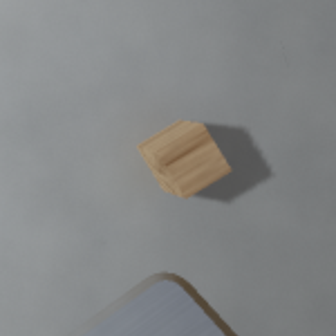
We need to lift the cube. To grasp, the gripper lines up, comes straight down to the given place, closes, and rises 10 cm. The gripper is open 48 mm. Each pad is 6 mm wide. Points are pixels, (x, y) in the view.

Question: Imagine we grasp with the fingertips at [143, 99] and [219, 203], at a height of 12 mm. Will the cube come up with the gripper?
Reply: Yes
